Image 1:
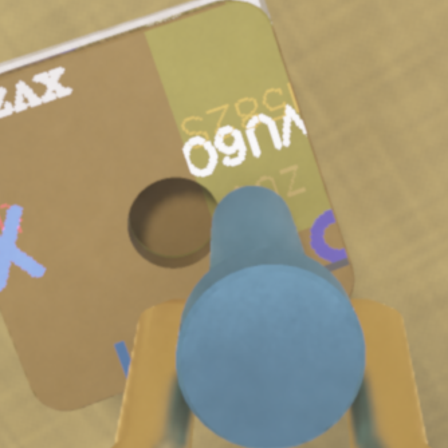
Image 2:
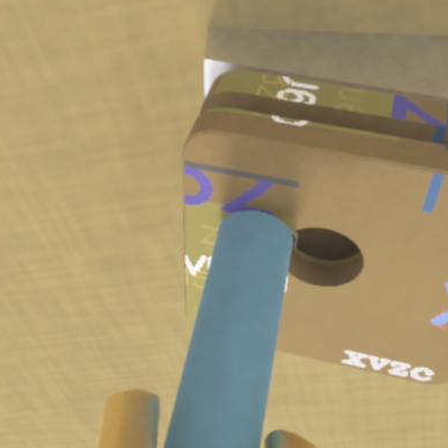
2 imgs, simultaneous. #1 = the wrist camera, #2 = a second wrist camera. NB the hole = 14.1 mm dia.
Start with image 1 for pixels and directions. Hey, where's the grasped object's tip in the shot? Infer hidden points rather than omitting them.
(252, 224)
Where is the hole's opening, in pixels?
(174, 223)
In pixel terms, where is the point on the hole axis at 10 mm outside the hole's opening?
(176, 243)
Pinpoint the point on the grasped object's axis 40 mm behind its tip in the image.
(266, 320)
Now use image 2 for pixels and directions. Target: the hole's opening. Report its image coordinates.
(320, 258)
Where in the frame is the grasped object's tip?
(256, 232)
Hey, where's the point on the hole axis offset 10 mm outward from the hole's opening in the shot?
(310, 305)
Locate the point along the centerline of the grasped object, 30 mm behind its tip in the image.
(221, 400)
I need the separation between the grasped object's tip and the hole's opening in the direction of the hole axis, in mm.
0.9 mm
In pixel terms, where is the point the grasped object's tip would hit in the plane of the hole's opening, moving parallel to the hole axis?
(257, 228)
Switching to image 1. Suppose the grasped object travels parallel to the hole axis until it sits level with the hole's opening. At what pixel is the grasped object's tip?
(251, 222)
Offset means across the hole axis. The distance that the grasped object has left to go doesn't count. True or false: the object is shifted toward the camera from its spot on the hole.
False
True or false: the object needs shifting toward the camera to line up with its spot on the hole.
True
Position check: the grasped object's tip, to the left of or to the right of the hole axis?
right
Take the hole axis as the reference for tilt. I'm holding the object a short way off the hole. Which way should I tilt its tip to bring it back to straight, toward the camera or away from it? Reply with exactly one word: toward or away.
toward
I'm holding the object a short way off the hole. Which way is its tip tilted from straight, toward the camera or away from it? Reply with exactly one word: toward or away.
away
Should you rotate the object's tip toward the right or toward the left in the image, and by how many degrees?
Toward the left, 4°
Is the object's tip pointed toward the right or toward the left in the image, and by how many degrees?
Toward the right, 4°
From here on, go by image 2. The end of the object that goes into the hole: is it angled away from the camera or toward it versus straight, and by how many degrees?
Toward the camera, 3°
